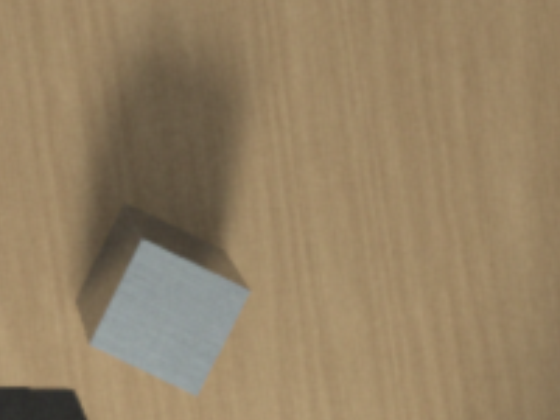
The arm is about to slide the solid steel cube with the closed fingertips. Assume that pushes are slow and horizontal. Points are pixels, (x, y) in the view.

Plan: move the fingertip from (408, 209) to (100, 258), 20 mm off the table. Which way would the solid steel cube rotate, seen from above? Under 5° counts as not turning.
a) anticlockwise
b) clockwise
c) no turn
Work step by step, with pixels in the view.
In the view, it goes mostly left.
The center of mass is at (159, 295). Projected to the push's height, it's at (166, 310).
The push's line passes above the center of mass.
Pushing left, above the center of mass, turns it counterclockwise.
Answer: a
